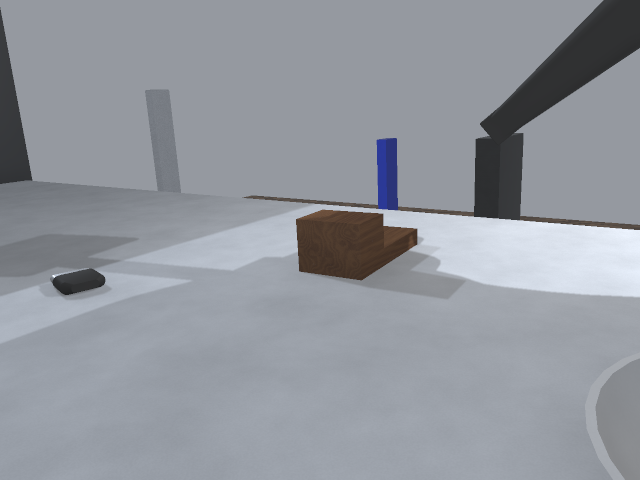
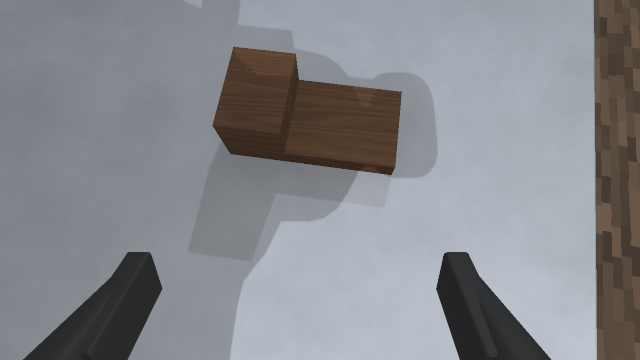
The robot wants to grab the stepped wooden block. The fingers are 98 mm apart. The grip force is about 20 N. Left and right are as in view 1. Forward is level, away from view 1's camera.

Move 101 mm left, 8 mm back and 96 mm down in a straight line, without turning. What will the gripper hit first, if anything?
The stepped wooden block
